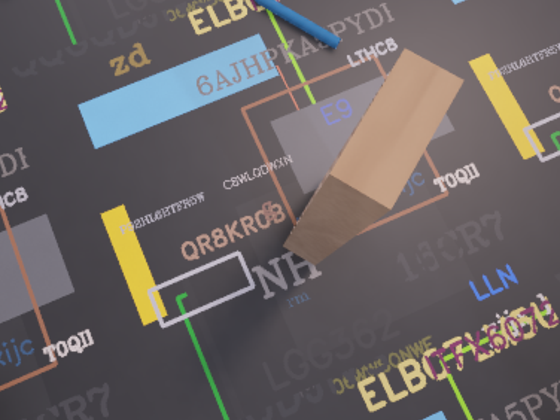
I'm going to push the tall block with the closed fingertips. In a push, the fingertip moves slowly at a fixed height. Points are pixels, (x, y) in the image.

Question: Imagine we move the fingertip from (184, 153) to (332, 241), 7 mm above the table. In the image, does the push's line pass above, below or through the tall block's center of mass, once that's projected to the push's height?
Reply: Below it

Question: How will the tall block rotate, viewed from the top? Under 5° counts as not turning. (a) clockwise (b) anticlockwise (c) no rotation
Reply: b
